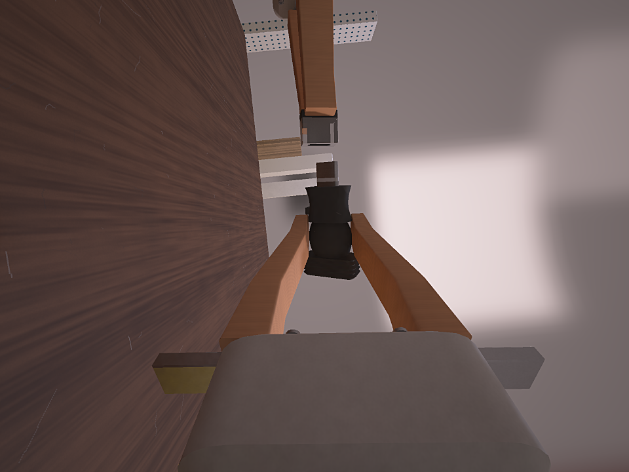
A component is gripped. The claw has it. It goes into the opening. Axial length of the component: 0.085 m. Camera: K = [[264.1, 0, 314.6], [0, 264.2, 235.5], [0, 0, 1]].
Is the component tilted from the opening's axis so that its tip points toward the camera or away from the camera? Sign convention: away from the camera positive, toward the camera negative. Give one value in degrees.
-5

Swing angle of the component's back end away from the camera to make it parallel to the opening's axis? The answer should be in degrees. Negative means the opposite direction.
-5

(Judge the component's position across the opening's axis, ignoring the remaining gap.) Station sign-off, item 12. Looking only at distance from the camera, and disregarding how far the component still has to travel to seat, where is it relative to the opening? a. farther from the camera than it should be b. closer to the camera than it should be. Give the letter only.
b

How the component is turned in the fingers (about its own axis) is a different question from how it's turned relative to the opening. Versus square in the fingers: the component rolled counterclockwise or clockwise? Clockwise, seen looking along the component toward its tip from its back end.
counterclockwise

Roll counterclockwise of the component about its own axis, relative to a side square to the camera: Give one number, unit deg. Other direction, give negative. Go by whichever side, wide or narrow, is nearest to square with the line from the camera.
+22

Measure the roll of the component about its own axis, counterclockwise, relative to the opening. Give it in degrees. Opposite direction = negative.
+35

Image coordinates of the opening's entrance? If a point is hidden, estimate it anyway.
[319, 145]

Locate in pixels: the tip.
[326, 161]

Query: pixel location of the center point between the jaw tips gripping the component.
[329, 227]

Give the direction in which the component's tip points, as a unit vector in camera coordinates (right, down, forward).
[-0.06, -0.97, -0.23]

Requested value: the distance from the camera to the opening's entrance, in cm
21.9 cm

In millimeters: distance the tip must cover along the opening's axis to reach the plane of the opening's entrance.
15.8 mm

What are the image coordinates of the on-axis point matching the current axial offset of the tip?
[319, 165]

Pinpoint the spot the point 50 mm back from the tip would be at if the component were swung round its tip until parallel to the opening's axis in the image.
[328, 231]

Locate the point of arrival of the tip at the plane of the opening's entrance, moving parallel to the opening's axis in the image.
[326, 139]
